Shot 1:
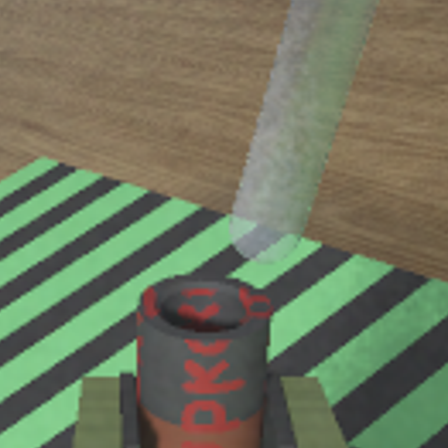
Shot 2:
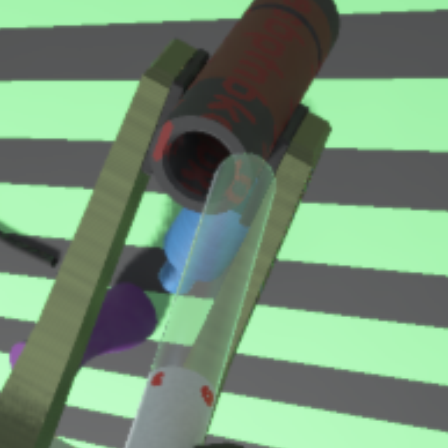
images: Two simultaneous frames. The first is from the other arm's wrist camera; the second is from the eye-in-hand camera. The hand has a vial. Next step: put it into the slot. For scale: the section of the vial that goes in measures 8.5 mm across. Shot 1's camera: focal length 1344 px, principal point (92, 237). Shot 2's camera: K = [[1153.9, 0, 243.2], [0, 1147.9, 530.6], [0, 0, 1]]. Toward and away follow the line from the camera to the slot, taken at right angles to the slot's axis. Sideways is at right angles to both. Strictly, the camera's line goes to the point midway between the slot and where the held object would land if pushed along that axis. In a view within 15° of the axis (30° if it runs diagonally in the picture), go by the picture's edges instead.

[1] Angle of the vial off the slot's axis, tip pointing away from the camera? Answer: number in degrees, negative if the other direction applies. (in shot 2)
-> -9

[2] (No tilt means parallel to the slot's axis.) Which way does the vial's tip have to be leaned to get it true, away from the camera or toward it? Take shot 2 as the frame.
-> Away

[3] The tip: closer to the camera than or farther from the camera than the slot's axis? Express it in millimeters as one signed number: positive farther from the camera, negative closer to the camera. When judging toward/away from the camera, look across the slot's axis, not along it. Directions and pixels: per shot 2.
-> -7

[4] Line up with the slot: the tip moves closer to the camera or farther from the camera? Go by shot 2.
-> farther

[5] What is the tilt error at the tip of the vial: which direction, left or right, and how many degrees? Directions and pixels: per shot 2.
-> Left, 10°

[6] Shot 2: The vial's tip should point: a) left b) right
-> b
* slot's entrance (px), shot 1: (204, 305)
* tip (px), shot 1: (257, 254)
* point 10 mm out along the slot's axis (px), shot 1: (208, 229)
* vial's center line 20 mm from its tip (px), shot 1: (300, 115)
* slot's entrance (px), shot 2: (200, 166)
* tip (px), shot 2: (251, 164)
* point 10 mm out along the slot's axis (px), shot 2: (176, 203)
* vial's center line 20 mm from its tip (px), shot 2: (217, 272)
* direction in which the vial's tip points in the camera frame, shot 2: [0.22, -0.85, 0.47]
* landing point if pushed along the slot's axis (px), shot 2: (257, 152)
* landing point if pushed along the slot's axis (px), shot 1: (256, 277)
